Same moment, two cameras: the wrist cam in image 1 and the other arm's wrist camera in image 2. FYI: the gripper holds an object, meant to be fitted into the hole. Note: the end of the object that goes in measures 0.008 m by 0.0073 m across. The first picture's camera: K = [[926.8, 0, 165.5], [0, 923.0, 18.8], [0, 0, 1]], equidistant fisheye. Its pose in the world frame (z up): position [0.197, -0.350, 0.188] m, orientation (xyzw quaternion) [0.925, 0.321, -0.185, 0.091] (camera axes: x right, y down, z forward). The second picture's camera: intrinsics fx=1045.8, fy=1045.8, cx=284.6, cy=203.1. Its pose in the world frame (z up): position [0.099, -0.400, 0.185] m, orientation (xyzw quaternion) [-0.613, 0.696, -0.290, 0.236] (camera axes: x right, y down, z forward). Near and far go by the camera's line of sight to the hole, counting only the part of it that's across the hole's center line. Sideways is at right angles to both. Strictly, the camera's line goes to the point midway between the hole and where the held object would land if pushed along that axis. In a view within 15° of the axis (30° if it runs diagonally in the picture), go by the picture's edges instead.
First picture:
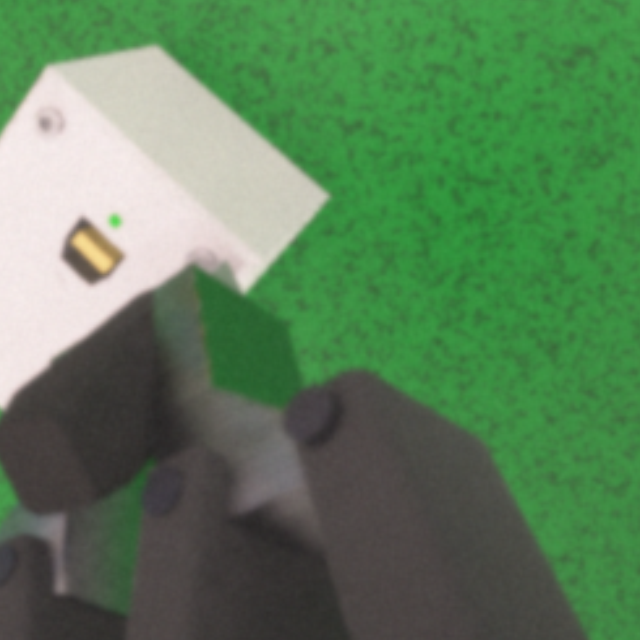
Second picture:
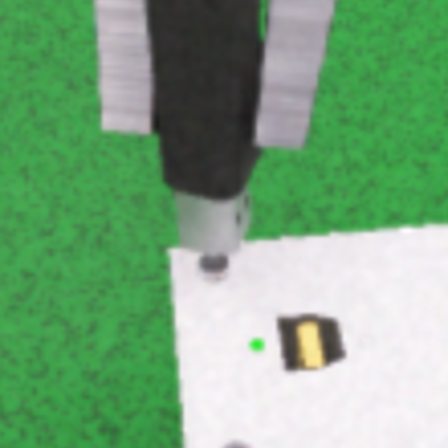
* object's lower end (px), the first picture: [216, 294]
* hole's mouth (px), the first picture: [89, 253]
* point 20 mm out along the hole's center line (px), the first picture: [10, 298]
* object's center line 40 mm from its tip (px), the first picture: [74, 435]
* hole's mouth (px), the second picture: [311, 341]
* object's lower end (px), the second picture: [217, 234]
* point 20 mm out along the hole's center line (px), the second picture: [319, 232]
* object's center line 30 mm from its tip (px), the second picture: [206, 48]
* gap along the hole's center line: 2.3 mm
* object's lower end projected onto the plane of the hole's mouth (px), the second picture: [217, 246]
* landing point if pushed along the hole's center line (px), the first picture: [222, 288]
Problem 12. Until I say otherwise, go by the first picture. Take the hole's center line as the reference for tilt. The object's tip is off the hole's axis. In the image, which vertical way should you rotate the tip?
Down
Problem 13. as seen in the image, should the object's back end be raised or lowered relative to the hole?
it should be raised.
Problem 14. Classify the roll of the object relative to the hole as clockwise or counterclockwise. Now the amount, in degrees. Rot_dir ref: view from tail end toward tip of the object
clockwise, 26°
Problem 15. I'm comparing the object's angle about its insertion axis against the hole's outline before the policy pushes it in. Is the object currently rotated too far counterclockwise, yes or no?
No.
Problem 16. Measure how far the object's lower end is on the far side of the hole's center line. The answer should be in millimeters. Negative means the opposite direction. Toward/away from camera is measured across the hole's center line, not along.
-13.6
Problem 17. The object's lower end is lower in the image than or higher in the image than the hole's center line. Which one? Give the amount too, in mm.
lower, 14.2 mm
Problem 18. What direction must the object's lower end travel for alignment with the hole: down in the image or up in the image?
up
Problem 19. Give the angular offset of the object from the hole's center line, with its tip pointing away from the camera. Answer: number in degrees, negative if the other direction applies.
1
